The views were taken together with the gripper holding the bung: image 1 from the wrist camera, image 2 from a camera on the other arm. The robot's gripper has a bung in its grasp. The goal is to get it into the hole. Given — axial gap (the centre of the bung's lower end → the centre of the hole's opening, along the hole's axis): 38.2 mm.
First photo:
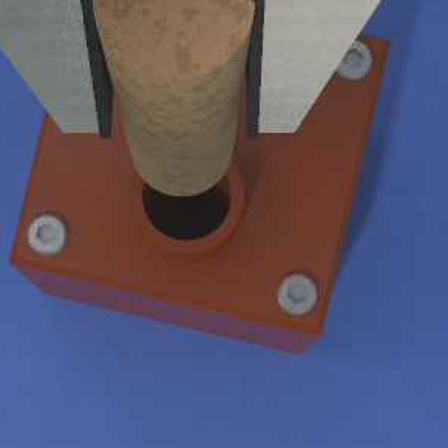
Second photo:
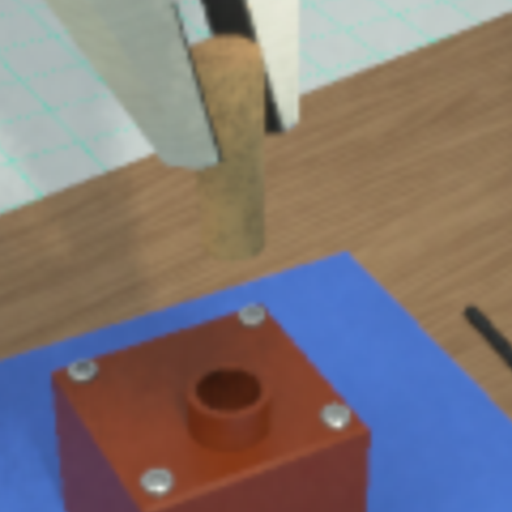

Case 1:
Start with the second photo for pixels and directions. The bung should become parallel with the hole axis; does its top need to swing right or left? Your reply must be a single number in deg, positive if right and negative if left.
2

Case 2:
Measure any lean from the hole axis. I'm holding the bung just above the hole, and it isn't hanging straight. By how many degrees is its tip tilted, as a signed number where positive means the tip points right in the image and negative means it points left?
2°

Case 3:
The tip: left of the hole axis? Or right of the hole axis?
right

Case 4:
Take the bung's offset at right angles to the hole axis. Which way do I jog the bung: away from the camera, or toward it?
away

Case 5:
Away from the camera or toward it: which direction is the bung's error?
Toward the camera.

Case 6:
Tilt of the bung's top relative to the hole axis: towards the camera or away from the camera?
away

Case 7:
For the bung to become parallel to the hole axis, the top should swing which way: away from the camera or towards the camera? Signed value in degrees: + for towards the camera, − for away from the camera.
3

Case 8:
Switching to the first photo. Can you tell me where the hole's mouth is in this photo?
(186, 196)

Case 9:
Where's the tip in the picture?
(181, 146)

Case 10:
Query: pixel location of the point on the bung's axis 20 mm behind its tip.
(178, 87)

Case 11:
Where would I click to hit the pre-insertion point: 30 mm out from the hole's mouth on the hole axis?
(182, 147)

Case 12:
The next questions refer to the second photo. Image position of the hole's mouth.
(228, 389)

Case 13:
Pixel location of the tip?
(233, 243)

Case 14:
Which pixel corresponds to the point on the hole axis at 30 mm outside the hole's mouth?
(227, 273)

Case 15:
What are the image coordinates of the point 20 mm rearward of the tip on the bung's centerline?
(229, 153)

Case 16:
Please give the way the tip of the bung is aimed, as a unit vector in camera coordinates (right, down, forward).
[-0.01, 0.85, 0.53]

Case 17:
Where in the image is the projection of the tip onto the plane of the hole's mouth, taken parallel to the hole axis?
(235, 394)

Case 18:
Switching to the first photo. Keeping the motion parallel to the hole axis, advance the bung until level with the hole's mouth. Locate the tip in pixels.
(187, 208)
